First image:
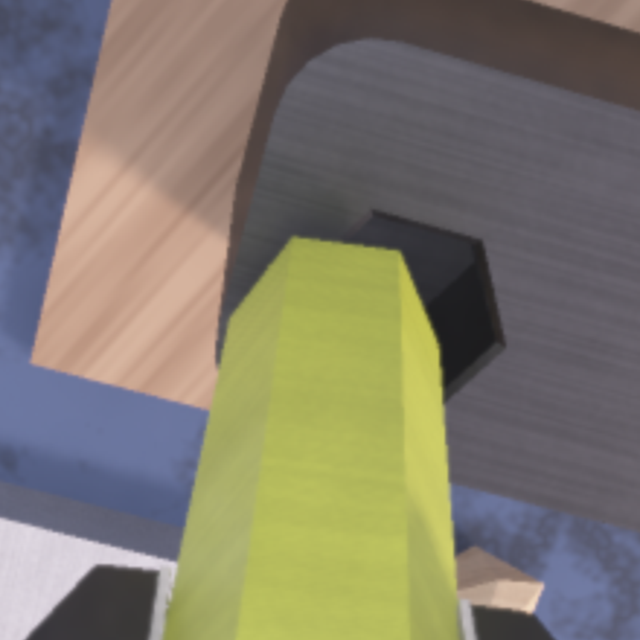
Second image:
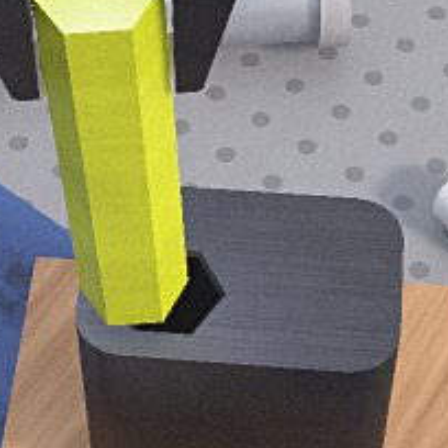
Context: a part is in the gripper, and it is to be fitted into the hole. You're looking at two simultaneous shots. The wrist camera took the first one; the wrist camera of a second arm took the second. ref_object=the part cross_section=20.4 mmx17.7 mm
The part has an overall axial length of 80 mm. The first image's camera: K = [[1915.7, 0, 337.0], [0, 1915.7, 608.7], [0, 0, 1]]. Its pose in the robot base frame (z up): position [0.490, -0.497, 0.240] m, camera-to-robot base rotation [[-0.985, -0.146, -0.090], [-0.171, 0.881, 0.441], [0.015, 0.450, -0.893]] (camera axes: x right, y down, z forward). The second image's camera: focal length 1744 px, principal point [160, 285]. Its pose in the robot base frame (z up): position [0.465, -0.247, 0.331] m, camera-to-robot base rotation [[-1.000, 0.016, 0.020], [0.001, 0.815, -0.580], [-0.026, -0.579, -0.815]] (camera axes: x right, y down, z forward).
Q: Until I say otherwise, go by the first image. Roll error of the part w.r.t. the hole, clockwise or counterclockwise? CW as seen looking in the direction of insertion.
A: Counterclockwise
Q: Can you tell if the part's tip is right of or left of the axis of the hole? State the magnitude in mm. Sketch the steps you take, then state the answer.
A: Tip at [334, 332], hole at [397, 318]
Gap along the axis ≈ 3.7 mm
Pushed straight in, it lands at [333, 319]
Its miss has a component of 63.9 px left
Scale that way ≈ 10.13 px/mm
Offset = 63.9 / 10.13 = 6.3 mm
Answer: Left, 6.3 mm
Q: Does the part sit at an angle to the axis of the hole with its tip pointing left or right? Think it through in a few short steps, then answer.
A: Tip at [334, 332]
50 mm back along its center line: [319, 559]
If it were straight, that would be at [343, 549]
The difference has a component of 25.1 px left
At about 13.54 px/mm, that's 25.1 / 13.54 = 1.9 mm
Its back end leans asin(1.9 / 50) = 2° that way, so its tip points right
Answer: Right
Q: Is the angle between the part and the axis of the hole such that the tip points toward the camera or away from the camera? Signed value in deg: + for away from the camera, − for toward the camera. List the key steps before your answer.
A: If it were straight, the part would be seen about 19° from end-on
It's seen about 19° from end-on
Its back end leans 19 - 19 = 0°
Answer: 0
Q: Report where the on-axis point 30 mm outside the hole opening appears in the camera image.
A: [413, 429]
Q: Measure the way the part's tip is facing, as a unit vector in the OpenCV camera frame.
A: [0.02, -0.46, 0.89]
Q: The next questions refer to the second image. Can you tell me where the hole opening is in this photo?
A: [167, 290]
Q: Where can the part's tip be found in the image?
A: [133, 284]
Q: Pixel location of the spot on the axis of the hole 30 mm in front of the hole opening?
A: [163, 192]
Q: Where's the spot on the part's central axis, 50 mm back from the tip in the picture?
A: [112, 114]
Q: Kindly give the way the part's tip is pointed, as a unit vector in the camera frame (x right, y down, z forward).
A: [0.06, 0.56, 0.83]
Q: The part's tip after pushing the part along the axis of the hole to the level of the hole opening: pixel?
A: [134, 295]
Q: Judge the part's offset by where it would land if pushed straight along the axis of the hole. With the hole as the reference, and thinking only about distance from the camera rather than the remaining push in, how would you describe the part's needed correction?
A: Further from the camera
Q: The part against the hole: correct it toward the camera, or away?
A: away
